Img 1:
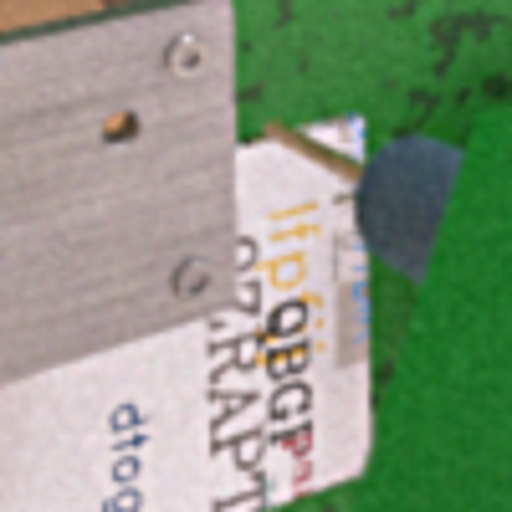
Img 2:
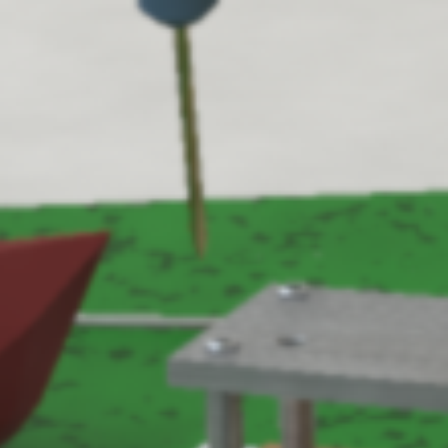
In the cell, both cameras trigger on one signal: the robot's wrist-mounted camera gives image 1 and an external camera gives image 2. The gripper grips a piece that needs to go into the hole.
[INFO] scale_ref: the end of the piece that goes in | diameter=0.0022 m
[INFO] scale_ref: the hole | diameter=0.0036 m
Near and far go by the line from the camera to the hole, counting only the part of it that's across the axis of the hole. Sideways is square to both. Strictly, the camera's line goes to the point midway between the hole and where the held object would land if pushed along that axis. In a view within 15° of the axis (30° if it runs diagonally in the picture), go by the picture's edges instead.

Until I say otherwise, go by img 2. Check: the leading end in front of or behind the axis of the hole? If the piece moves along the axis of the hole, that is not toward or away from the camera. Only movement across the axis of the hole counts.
Behind
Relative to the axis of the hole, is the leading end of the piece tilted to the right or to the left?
Right
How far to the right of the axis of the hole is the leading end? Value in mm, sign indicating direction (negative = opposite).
-12
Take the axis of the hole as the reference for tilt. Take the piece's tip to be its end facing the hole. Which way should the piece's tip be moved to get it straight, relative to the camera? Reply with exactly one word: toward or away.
toward
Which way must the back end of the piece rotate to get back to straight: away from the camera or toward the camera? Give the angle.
Away from the camera, 16°
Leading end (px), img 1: (265, 126)
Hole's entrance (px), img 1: (120, 129)
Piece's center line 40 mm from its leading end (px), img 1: (422, 207)
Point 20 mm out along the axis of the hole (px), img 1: (191, 215)
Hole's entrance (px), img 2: (292, 340)
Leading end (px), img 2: (201, 260)
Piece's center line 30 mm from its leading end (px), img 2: (183, 55)
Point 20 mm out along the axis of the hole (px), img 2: (287, 193)
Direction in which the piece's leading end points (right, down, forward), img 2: [0.05, 0.80, 0.59]
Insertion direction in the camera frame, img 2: [0.02, 0.93, 0.36]
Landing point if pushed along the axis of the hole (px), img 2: (204, 337)
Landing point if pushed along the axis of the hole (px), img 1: (226, 86)
